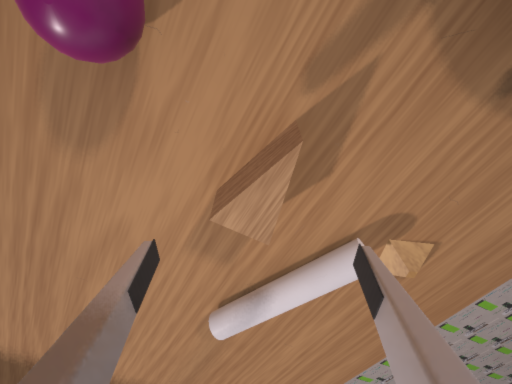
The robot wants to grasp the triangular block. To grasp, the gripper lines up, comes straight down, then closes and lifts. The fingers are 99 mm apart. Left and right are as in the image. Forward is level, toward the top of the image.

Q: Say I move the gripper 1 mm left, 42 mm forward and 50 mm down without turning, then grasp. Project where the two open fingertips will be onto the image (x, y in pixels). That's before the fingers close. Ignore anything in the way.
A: [170, 133] and [342, 137]

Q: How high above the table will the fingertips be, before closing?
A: 14 mm

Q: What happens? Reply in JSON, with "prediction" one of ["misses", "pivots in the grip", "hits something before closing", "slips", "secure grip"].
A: {"prediction": "secure grip"}

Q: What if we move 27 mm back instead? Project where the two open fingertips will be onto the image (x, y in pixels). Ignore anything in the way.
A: [167, 285] and [345, 289]

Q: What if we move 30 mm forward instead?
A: [144, 200] and [369, 205]

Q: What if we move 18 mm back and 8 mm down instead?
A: [168, 263] and [344, 267]
